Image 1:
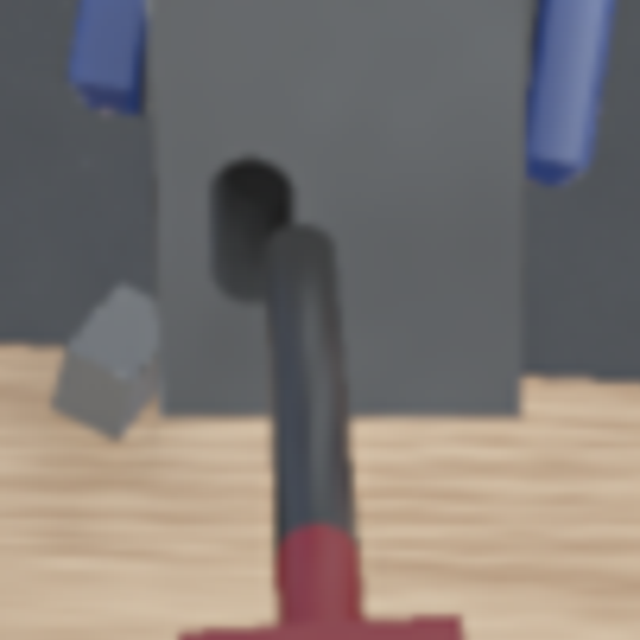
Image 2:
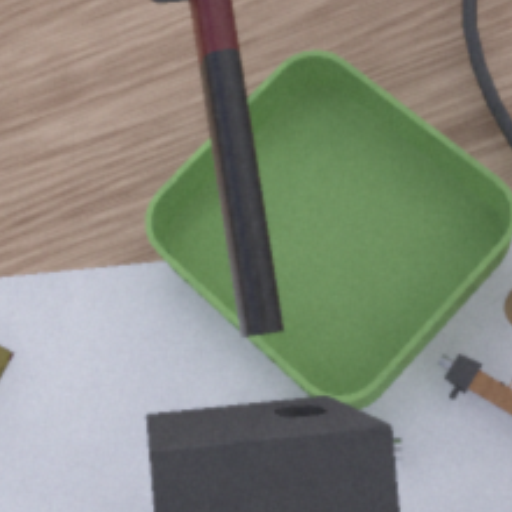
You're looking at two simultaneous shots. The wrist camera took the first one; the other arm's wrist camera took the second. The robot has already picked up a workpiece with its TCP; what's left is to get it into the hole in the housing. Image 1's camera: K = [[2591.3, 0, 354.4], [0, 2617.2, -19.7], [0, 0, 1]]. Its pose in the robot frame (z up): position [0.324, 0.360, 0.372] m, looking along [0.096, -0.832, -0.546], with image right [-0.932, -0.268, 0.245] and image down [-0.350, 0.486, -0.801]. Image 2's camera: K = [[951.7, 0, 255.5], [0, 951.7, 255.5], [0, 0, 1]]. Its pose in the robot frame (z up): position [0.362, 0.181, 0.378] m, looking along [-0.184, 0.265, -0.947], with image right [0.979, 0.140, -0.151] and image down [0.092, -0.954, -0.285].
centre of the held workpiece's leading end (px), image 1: (302, 290)
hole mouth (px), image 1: (252, 232)
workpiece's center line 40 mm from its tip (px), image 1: (319, 594)
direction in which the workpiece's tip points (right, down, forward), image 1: [-0.04, -0.36, 0.93]
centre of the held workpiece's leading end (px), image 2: (262, 334)
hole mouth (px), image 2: (299, 411)
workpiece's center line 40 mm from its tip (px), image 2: (220, 68)
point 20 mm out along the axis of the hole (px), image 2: (287, 274)
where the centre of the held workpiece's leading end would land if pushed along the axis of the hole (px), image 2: (269, 414)
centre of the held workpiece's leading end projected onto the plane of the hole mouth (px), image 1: (308, 228)
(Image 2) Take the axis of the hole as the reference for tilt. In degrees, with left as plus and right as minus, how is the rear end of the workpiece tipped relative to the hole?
+4°
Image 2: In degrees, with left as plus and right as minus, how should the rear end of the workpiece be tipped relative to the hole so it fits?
-4°
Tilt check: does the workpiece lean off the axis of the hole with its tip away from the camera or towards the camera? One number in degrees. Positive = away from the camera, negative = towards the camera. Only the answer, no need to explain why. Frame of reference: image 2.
-2
